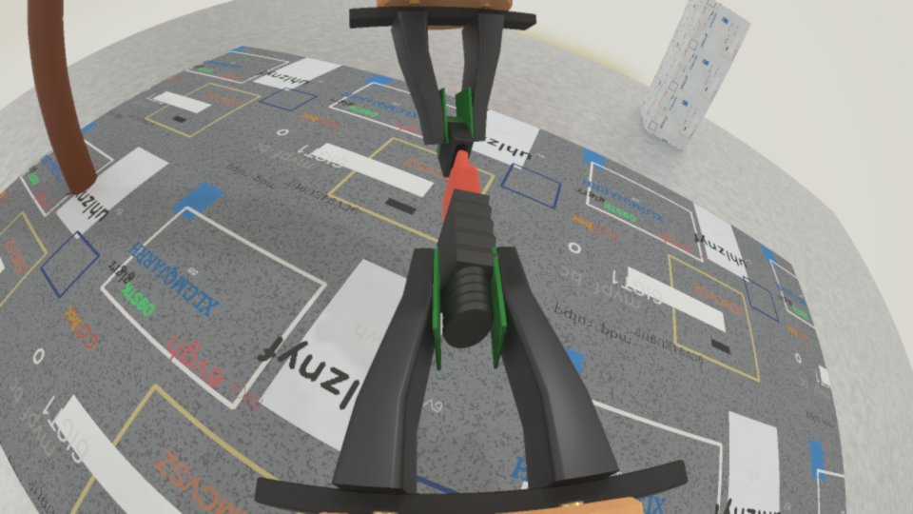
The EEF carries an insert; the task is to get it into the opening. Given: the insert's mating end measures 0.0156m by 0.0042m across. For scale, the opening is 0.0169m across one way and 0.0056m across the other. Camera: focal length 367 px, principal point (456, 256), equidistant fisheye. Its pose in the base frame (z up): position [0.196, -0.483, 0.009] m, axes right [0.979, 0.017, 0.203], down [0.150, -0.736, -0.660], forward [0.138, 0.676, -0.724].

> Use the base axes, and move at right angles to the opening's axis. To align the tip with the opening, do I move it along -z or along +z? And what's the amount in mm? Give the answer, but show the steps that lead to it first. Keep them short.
Move right ≈ 0.9 mm, along [0.87, 0.19, 0.46]
Move to the far side ≈ 6.1 mm, along [0.46, 0.09, -0.89]
z: 0.9 × 0.46 + 6.1 × -0.89 = -5.0 mm
Final answer: 5.0 mm -z

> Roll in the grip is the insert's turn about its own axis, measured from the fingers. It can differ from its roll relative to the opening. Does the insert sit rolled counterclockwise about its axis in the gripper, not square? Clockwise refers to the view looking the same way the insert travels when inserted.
No

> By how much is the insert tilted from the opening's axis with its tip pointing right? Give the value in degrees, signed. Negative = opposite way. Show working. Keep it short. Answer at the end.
Tip at (458, 165)
50 mm back along its center line: (463, 252)
If it were straight, that would be at (488, 255)
The difference has a component of 22.7 px left
At about 3.17 px/mm, that's 22.7 / 3.17 = 7.2 mm
Its tail end leans asin(7.2 / 50) = 8° that way, so its tip points right
Final answer: +8

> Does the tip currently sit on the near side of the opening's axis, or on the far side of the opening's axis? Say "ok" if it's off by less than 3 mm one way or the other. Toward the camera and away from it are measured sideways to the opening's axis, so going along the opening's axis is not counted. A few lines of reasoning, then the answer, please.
Tip at (458, 165), opening at (458, 159)
Gap along the axis ≈ 12.6 mm
Pushed straight in, it lands at (453, 149)
Its miss has a component of 11.1 px to the near side
Scale that way ≈ 1.83 px/mm
Offset = 11.1 / 1.83 = 6.1 mm
Final answer: Near side

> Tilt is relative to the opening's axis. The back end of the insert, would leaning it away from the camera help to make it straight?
Yes

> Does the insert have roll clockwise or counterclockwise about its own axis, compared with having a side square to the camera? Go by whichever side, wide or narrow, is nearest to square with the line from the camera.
Clockwise

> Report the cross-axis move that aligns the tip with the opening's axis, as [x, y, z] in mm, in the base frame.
[3.5, 0.7, -5.0]

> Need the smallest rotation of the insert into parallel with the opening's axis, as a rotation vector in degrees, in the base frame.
[1, 0, 10]

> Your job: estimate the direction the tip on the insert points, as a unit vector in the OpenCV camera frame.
[-0.03, -0.73, 0.69]
